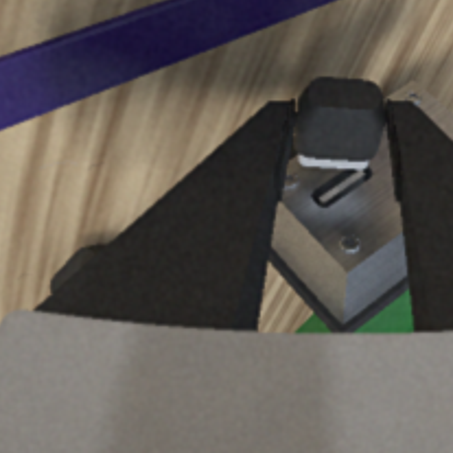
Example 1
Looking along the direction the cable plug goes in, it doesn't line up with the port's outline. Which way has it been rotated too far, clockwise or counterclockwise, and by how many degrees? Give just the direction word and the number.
clockwise 40.7
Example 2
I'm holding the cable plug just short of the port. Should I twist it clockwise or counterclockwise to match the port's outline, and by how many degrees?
Counterclockwise, 40.7 degrees.
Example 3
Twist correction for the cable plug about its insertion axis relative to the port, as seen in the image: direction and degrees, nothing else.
counterclockwise 40.7°
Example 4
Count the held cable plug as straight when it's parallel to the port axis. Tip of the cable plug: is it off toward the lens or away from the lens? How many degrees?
Away from the lens, 3.1°
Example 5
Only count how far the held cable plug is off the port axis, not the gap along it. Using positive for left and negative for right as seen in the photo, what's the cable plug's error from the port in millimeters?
+2.8 mm
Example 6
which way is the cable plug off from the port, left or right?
left
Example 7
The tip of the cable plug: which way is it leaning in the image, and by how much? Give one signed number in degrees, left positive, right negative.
4.1°
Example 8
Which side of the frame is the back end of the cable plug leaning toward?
Right
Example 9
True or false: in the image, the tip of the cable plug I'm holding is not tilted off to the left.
False
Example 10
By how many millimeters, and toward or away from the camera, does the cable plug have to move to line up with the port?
3.0 mm toward the camera.
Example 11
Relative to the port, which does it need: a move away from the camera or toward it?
toward
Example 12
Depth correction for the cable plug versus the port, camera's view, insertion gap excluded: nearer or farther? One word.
nearer
